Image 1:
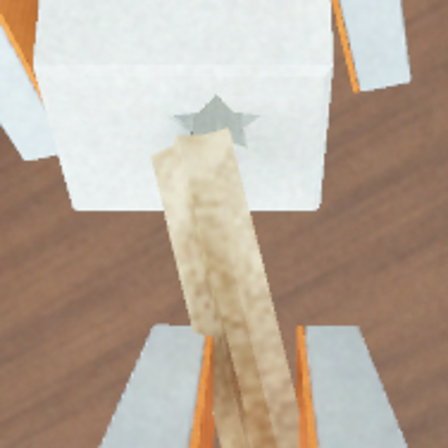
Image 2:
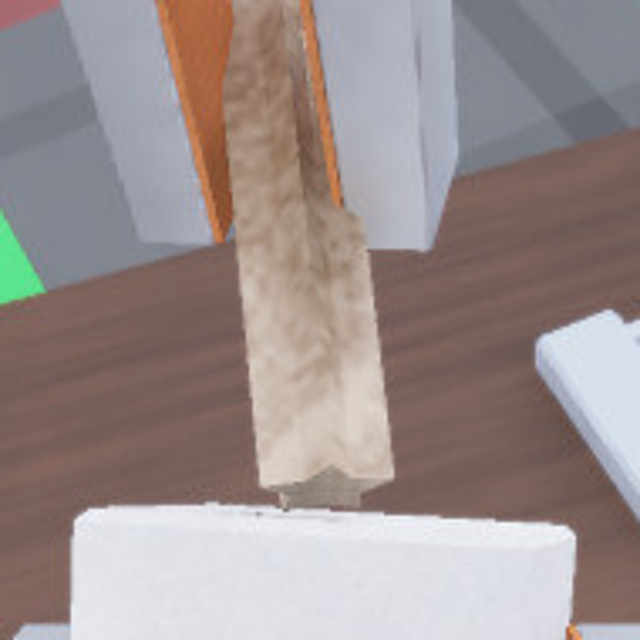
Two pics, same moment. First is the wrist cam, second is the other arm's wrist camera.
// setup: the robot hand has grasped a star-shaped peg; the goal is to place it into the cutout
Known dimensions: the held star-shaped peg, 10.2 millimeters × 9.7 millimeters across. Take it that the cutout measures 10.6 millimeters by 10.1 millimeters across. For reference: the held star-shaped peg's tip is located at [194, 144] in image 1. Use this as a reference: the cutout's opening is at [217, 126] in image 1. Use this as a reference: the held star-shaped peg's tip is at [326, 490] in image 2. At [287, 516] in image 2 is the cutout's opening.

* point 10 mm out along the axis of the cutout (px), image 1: [216, 198]
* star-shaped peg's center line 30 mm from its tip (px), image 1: [254, 390]
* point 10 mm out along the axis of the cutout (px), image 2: [293, 382]
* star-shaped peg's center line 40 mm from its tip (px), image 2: [276, 30]
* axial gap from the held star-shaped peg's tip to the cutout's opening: 2.1 mm
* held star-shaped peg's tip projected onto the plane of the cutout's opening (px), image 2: [324, 518]
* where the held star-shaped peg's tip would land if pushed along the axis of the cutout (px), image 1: [194, 130]
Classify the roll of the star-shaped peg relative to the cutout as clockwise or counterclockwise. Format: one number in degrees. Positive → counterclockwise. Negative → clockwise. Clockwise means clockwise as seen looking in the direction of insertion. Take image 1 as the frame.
+20.5
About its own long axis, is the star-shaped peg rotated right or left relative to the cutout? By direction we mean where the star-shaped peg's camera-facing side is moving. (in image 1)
left
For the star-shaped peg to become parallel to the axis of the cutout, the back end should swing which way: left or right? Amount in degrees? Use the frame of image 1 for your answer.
left, 14.7 deg
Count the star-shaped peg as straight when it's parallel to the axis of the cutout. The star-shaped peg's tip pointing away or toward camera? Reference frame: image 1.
toward
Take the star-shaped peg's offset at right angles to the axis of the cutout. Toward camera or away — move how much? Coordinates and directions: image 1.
0.9 mm toward the camera.
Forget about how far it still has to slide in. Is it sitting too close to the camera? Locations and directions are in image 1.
No
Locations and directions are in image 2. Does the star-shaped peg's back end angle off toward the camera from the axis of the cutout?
no
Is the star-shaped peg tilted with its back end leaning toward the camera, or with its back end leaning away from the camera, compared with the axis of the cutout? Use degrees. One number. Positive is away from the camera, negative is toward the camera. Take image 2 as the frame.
+21.6
